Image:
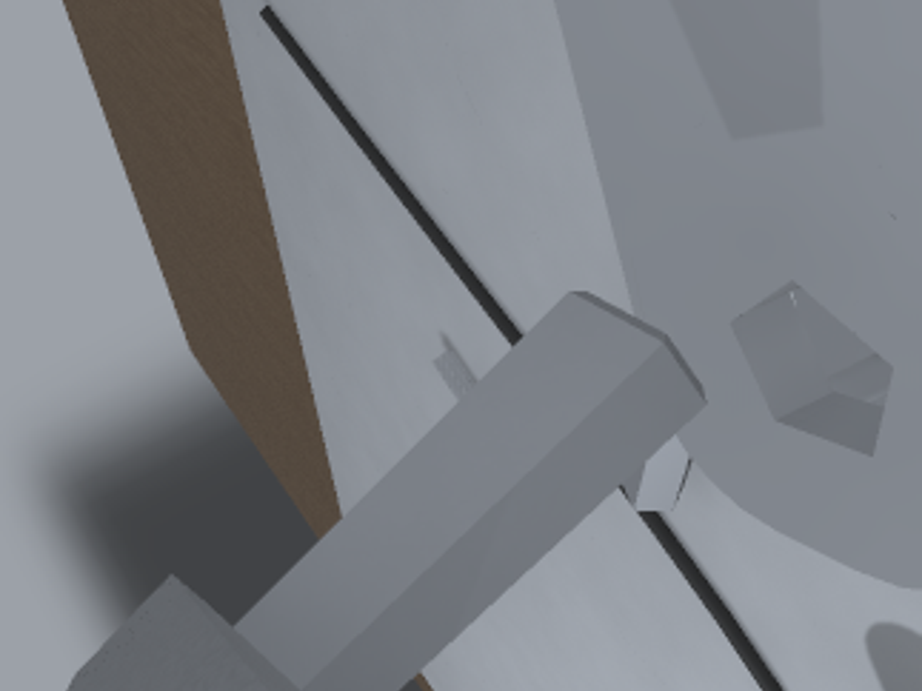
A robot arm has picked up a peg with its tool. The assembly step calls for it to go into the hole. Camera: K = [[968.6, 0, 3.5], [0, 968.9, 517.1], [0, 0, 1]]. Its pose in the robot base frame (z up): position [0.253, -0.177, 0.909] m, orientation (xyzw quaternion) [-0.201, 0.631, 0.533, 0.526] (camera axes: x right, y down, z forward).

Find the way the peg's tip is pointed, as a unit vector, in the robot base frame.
[0.25, -0.26, -0.93]
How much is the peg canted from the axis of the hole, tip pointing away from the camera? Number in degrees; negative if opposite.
-10.8
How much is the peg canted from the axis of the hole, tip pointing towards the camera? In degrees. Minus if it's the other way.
10.8
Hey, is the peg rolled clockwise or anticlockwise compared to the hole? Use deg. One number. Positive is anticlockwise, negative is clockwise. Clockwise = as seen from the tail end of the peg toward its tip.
7.3
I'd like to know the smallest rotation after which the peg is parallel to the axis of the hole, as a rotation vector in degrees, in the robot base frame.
[15, 15, 0]
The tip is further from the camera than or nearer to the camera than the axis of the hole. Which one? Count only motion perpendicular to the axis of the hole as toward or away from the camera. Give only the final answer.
nearer
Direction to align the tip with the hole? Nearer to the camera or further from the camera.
further
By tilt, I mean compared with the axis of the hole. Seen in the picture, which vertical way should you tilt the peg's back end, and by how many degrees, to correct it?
Up, 18.5°
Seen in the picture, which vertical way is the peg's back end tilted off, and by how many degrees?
Down, 18.5°
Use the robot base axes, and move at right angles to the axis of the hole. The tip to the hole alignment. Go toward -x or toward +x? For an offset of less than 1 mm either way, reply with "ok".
-x
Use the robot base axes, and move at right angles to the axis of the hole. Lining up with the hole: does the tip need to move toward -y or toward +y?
+y
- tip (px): (635, 340)
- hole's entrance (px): (808, 370)
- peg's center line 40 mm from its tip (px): (337, 628)
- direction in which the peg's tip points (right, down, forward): [0.65, -0.73, -0.23]
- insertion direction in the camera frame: [0.88, -0.46, -0.12]
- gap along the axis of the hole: 15.3 mm
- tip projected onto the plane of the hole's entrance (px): (788, 263)
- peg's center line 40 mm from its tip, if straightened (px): (261, 529)
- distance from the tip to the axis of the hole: 11.9 mm
